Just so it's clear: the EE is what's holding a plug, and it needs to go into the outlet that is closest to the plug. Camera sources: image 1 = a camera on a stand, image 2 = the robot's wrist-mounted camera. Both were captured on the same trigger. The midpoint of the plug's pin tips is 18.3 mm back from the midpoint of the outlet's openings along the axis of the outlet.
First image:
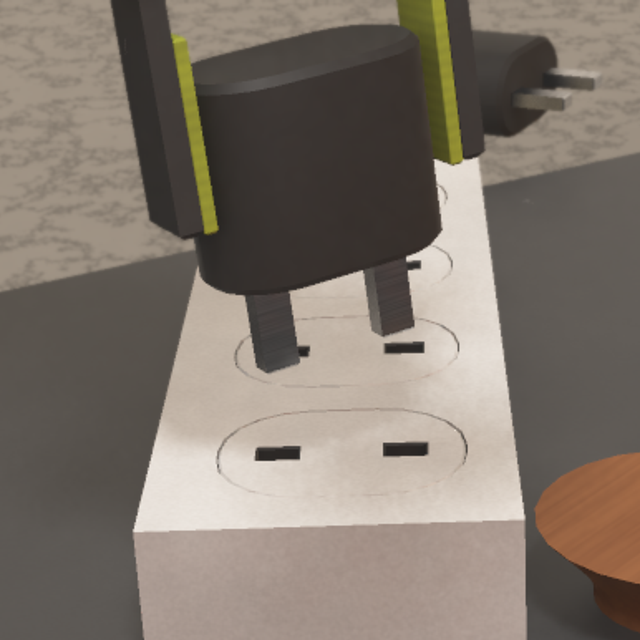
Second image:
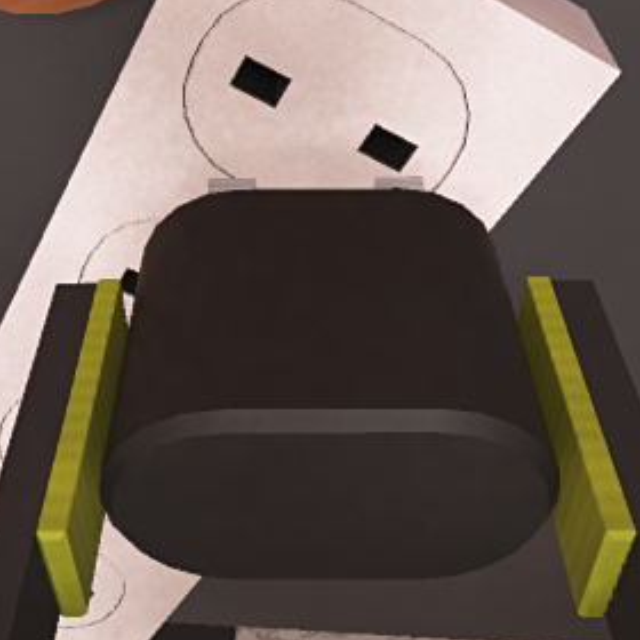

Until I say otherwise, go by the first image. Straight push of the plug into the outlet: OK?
No. Swing the plug's tail end 5.0° right and 2.0° toward the camera, pivoting on its tip. Roll it 28.9° clockwise, as seen from its tail end. Move the plug 1.7 mm toward the camera. Then slide it straight in.
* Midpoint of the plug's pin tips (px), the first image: [336, 349]
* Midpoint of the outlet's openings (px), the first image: [341, 451]
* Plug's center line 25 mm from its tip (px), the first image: [316, 208]
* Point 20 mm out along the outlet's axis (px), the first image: [336, 343]
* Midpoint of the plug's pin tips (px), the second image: [315, 187]
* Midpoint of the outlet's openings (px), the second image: [325, 115]
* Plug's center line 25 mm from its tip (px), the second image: [320, 315]
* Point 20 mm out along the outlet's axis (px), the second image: [320, 184]
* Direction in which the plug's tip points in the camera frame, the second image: [0.01, -0.61, 0.79]
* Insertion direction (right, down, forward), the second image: [0.07, -0.56, 0.83]
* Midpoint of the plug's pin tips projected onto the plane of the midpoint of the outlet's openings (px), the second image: [319, 124]
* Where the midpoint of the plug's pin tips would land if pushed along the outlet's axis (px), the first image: [342, 447]
